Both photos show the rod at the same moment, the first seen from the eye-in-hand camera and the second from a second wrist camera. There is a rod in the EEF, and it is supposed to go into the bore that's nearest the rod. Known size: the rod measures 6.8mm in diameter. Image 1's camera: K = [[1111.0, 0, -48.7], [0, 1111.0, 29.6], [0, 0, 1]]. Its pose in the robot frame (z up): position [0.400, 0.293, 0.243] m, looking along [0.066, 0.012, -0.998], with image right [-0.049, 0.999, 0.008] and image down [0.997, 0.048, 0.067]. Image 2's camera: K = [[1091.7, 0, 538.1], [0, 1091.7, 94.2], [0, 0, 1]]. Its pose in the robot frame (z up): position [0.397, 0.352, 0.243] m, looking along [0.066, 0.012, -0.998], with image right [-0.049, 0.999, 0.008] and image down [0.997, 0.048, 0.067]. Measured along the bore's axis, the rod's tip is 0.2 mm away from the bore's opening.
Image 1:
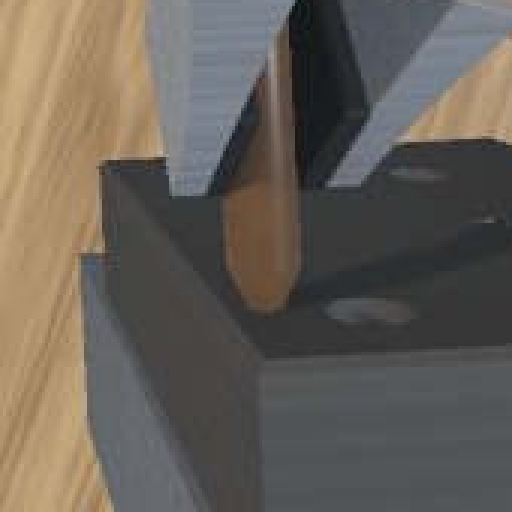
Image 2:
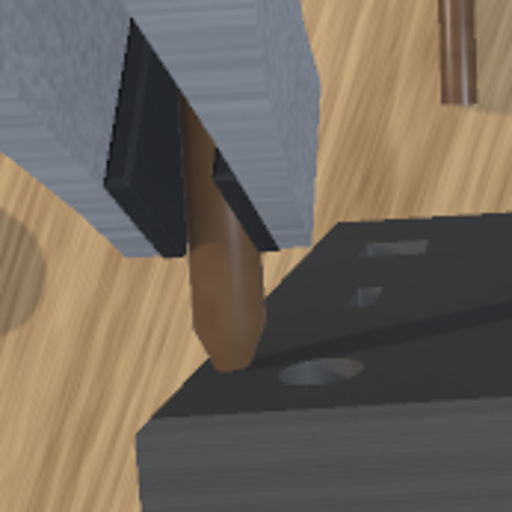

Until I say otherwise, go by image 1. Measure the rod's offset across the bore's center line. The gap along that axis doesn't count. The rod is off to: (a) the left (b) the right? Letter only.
a
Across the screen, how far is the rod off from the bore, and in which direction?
9.2 mm to the left
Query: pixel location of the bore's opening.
[370, 311]
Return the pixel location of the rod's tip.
[265, 306]
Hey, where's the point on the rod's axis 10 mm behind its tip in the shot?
[260, 201]
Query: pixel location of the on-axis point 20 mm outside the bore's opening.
[362, 95]
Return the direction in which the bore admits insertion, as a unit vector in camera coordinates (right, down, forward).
[0.06, 1.00, 0.07]
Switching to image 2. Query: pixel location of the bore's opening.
[321, 371]
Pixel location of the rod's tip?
[232, 366]
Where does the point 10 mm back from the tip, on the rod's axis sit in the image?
[225, 262]
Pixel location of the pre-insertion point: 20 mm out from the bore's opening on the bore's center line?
[305, 159]
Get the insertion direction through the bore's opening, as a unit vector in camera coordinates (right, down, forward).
[0.06, 1.00, 0.07]
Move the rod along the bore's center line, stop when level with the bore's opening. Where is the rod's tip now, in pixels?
[233, 368]
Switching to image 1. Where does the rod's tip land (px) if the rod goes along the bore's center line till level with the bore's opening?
[265, 308]
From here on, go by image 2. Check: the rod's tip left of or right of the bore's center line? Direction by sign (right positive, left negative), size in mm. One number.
-8.0
